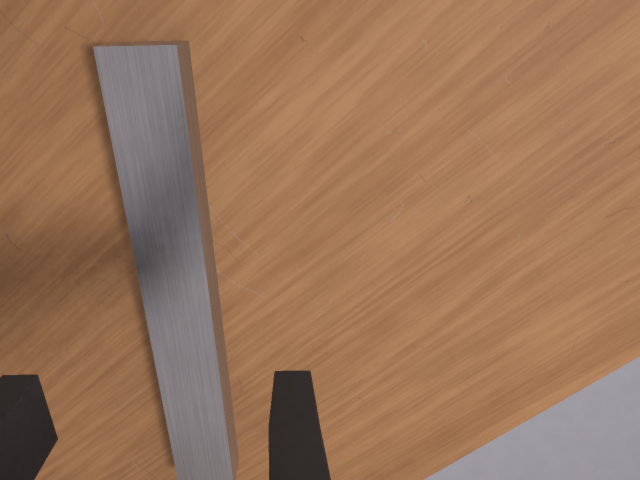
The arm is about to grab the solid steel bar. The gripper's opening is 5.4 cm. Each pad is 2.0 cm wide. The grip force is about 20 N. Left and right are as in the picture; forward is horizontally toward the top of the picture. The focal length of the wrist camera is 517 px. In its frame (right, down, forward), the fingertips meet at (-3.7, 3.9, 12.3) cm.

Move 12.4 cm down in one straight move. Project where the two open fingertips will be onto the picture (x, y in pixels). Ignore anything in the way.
(176, 210) and (295, 208)

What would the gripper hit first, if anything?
The solid steel bar

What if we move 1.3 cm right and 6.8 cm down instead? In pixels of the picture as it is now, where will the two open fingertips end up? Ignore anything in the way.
(174, 270) and (326, 267)

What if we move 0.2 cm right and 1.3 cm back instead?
(67, 447) and (285, 443)

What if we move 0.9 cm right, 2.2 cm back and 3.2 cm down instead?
(143, 387) and (316, 384)

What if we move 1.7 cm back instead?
(63, 458) and (278, 455)
